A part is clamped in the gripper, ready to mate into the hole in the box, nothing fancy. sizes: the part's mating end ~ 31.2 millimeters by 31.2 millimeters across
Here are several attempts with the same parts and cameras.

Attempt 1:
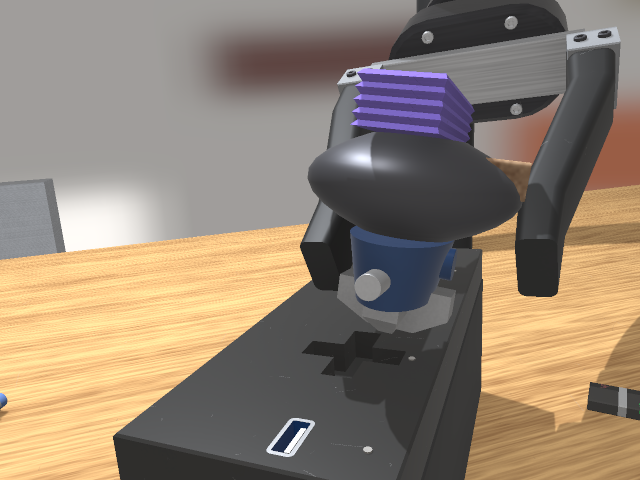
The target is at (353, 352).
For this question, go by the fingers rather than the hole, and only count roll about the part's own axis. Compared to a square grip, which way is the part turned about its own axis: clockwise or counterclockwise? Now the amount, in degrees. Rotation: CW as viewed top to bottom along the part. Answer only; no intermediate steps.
3° counterclockwise
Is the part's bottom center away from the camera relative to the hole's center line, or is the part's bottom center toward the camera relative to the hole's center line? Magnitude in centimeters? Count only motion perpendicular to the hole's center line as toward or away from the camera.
1.08 cm toward
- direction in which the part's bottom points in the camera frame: [-0.12, 0.98, 0.18]

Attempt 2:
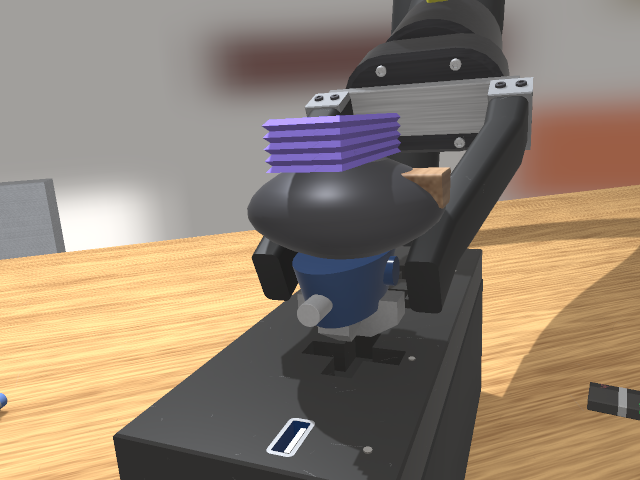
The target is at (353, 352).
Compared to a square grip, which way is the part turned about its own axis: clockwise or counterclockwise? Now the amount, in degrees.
0°
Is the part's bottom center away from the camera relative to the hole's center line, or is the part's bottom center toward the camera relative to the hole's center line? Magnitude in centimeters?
0.00 cm
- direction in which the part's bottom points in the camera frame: [0.06, 0.97, 0.23]

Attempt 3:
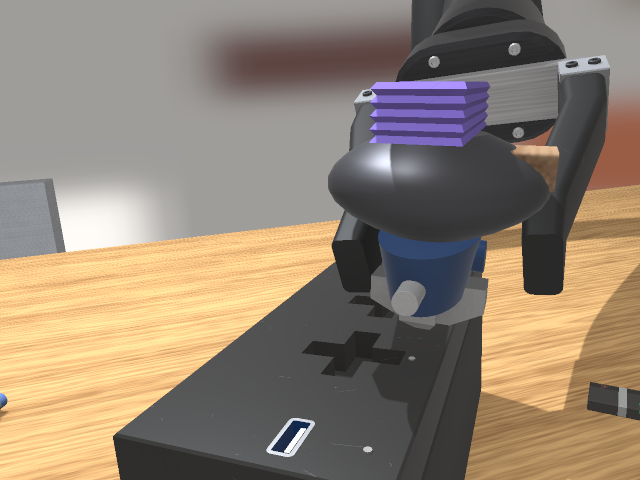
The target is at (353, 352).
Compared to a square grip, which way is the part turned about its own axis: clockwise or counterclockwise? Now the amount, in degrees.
0°
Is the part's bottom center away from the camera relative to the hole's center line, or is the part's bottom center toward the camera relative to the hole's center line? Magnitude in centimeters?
0.71 cm toward
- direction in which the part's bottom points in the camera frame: [0.00, 0.95, 0.30]

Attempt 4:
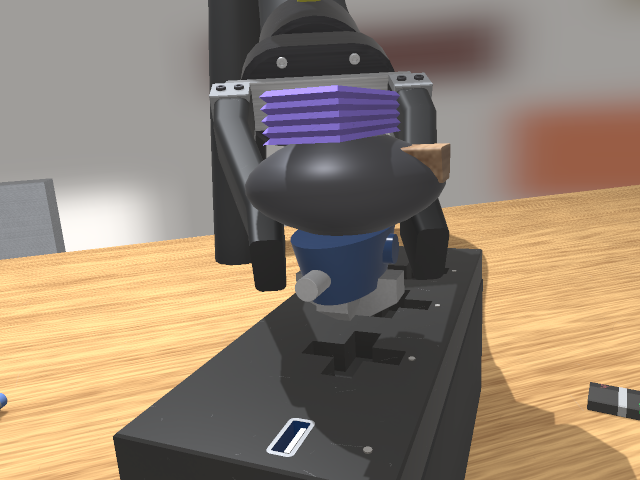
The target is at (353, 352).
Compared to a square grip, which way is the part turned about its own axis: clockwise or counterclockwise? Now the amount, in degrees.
25° clockwise
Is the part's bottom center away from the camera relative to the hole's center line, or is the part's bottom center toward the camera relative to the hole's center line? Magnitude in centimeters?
0.01 cm away
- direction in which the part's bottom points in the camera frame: [0.06, 0.97, 0.23]

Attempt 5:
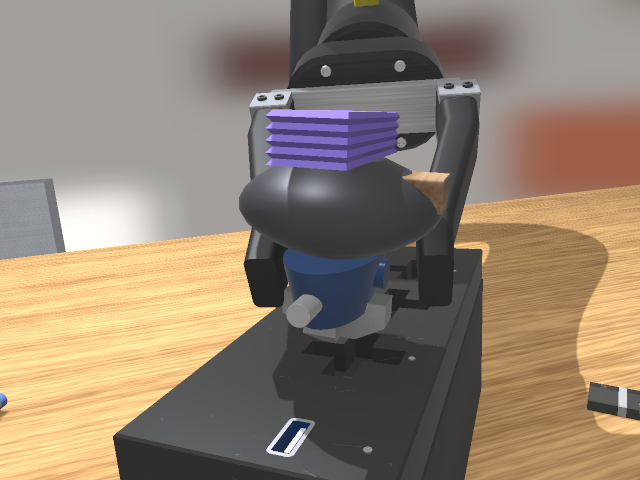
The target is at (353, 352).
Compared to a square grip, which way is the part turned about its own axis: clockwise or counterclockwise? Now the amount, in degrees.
11° clockwise
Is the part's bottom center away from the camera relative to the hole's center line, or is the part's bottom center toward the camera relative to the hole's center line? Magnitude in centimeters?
0.32 cm toward
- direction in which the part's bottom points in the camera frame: [-0.03, 0.97, 0.26]
